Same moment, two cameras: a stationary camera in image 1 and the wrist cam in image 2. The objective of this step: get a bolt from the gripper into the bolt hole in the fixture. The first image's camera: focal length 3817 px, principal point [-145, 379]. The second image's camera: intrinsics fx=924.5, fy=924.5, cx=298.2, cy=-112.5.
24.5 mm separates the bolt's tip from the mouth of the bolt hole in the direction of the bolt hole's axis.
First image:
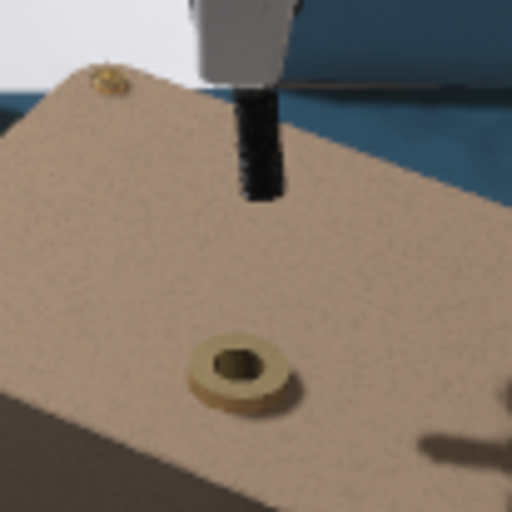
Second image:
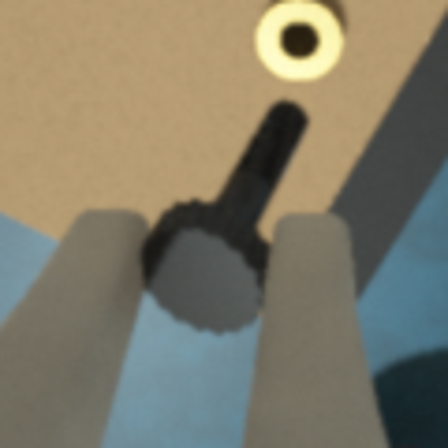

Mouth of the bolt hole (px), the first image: [239, 365]
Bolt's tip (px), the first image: [264, 194]
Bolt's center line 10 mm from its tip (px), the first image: [256, 108]
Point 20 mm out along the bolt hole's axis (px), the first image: [253, 226]
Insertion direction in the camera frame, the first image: [-0.01, 0.76, 0.64]
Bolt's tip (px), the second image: [289, 117]
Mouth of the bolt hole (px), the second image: [299, 40]
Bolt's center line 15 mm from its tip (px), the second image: [239, 207]
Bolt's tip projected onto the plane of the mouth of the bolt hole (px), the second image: [299, 35]
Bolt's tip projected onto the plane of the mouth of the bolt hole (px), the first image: [245, 366]
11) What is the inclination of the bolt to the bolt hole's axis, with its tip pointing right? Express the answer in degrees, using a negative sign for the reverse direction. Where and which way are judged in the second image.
14
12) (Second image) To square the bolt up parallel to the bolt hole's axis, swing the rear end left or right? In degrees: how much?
Right, 14°
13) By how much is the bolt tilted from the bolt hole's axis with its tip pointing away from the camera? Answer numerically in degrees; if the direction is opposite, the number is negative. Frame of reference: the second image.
-12
